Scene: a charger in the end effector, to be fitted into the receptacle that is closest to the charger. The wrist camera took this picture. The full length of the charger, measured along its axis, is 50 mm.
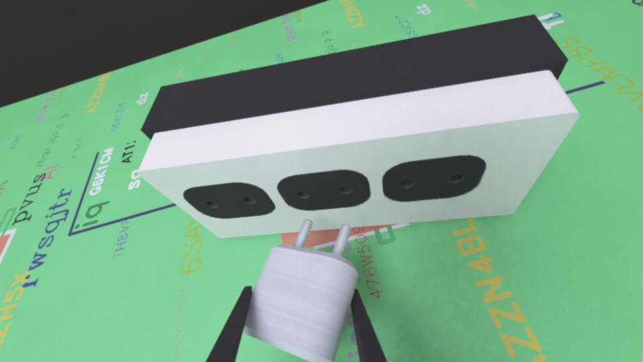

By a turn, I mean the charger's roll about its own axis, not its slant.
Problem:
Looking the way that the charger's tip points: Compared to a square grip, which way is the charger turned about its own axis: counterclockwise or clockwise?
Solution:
Counterclockwise
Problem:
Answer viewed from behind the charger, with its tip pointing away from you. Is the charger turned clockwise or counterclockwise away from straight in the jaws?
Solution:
Counterclockwise
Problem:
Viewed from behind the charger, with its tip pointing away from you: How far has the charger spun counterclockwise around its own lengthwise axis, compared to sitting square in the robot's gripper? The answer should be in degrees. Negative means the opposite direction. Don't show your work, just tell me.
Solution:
+30
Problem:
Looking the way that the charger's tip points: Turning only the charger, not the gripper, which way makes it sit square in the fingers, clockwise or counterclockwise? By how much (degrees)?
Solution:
Clockwise, 30°
